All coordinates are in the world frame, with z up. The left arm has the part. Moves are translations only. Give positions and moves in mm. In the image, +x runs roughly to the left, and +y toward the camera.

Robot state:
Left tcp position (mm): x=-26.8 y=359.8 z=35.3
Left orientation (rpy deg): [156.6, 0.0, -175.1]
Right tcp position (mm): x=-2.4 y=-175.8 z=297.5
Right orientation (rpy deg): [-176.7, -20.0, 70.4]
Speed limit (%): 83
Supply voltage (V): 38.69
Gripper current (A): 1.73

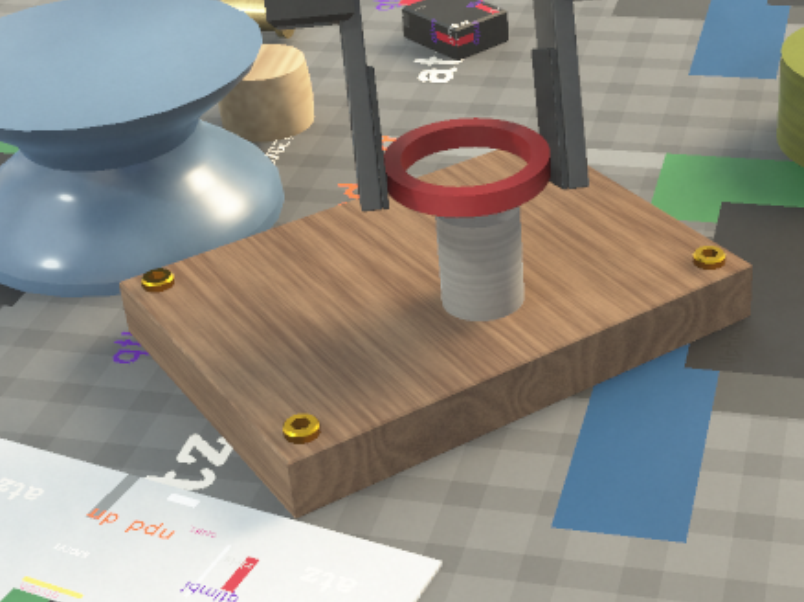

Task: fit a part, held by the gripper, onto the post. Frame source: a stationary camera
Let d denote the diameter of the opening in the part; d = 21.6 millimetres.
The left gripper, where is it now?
x=-26.8 y=359.8 z=35.3
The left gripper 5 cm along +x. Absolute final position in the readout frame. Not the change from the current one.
x=23.2 y=359.8 z=35.3
